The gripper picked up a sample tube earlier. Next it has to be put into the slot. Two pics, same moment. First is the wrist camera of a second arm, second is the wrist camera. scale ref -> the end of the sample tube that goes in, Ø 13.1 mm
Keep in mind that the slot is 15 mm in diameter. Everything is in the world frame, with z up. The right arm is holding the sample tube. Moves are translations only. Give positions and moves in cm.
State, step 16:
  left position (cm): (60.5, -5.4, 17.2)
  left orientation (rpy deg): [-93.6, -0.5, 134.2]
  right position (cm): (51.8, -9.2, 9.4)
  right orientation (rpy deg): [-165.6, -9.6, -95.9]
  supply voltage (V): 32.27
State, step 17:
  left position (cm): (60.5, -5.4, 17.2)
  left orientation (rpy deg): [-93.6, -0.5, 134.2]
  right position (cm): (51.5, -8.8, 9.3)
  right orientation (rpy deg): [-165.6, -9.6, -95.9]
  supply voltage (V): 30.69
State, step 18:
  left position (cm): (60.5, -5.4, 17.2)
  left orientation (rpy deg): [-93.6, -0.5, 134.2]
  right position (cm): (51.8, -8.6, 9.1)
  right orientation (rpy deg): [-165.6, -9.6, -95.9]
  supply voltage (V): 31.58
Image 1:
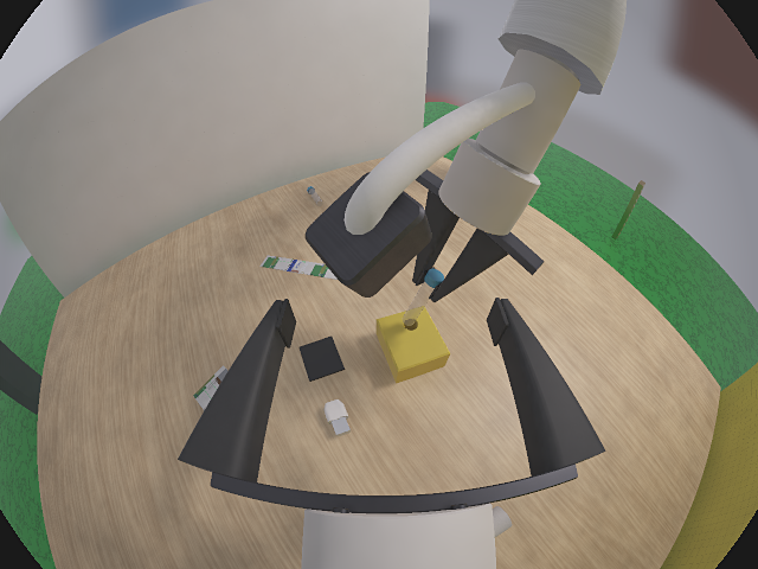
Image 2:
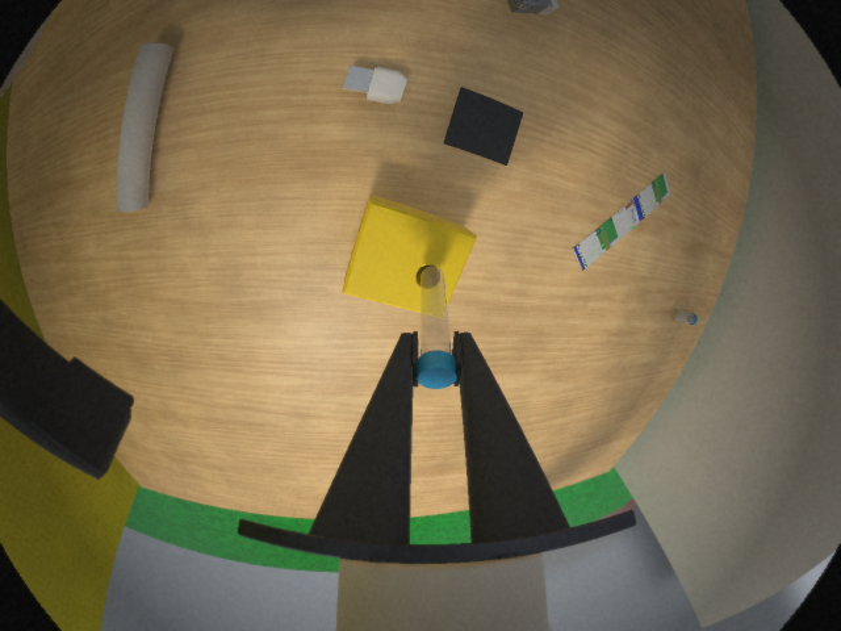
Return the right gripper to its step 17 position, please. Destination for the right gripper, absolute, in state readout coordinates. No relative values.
(51.5, -8.8, 9.3)
